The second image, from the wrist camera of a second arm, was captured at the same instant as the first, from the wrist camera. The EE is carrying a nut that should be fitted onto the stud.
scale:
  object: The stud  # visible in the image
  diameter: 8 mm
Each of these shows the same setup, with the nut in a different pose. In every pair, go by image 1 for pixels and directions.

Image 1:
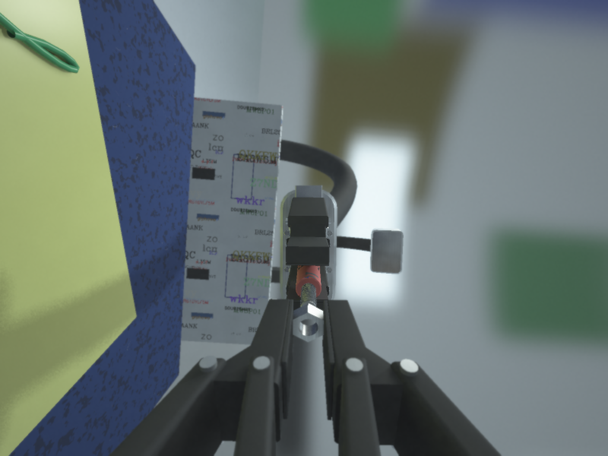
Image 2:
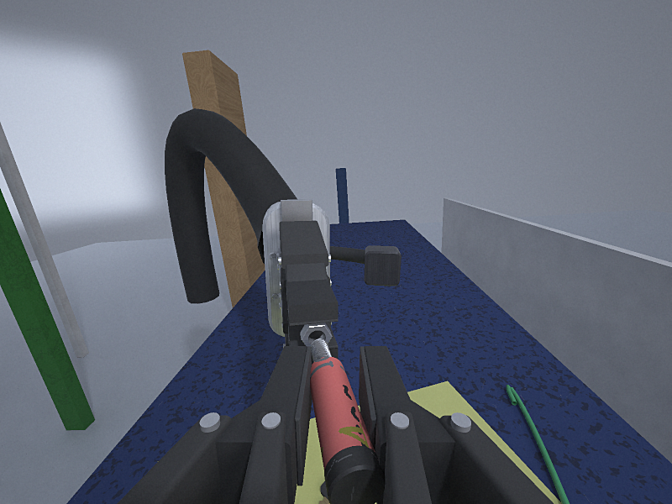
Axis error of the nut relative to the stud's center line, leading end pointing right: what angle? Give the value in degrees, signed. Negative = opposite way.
0

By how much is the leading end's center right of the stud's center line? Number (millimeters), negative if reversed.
0

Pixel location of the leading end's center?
[308, 317]

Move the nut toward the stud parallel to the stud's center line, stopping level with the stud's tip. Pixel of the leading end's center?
[308, 308]

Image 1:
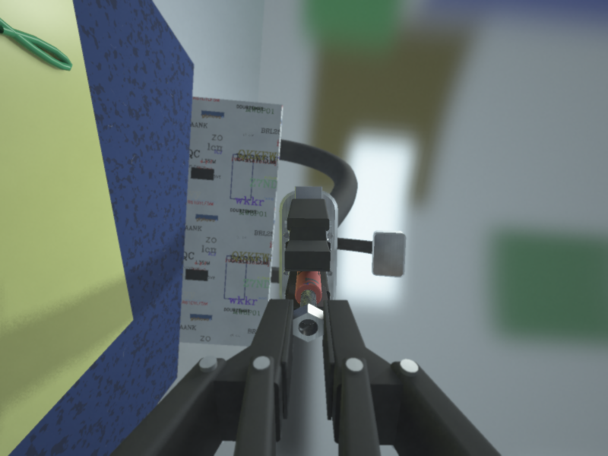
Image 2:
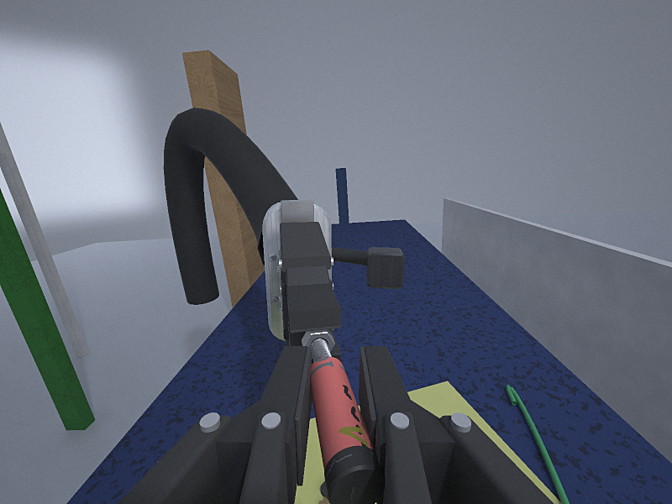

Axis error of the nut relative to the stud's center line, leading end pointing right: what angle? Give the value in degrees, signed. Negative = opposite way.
0

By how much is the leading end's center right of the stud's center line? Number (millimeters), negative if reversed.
0

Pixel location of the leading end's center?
[308, 317]

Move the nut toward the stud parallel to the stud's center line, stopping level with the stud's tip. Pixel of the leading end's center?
[308, 317]

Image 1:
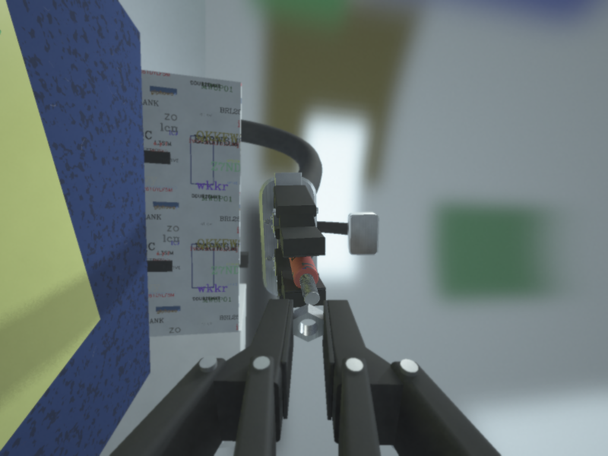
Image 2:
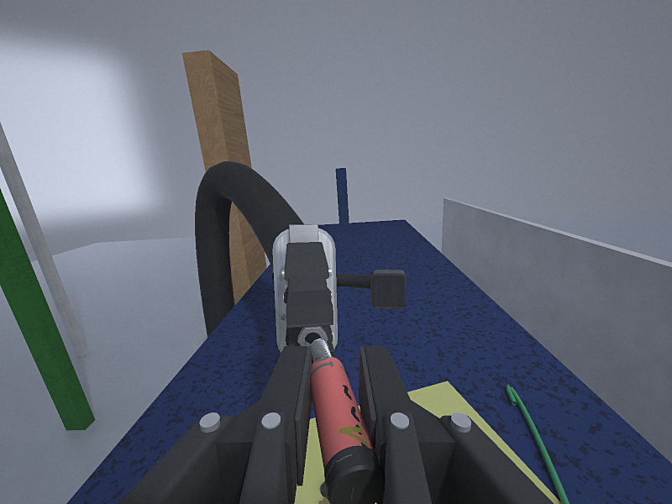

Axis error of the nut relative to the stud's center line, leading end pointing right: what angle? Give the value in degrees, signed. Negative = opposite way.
8

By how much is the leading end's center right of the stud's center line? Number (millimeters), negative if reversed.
-4

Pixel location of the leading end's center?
[308, 317]

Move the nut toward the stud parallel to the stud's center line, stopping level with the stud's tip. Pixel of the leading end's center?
[304, 302]
